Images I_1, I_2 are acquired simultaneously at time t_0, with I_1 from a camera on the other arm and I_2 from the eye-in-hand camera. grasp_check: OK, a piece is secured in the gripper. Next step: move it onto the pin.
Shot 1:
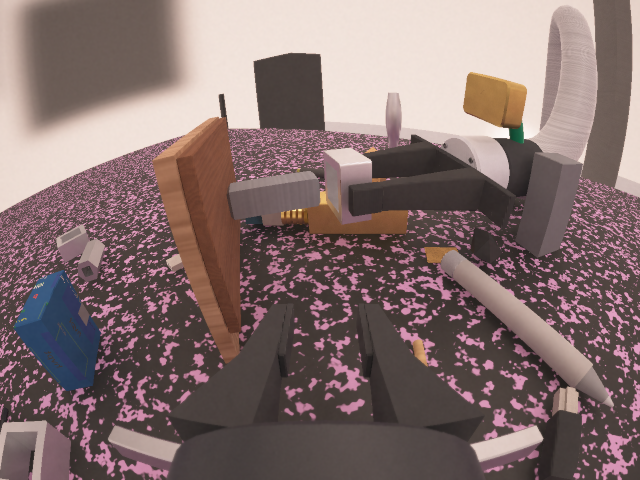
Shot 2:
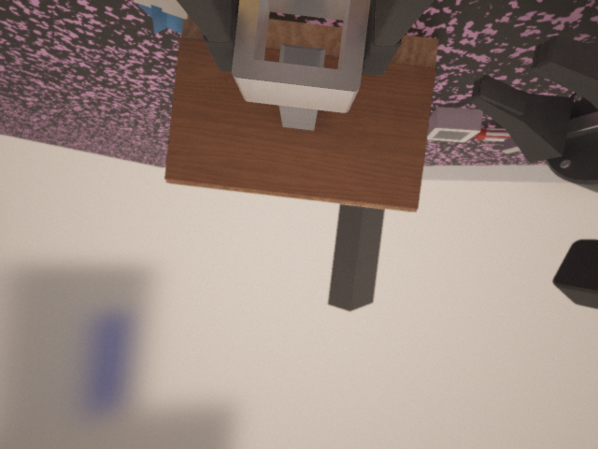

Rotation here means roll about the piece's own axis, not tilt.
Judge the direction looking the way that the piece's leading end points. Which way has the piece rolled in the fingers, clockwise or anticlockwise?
Clockwise

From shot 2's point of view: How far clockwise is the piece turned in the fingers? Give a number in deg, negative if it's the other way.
5
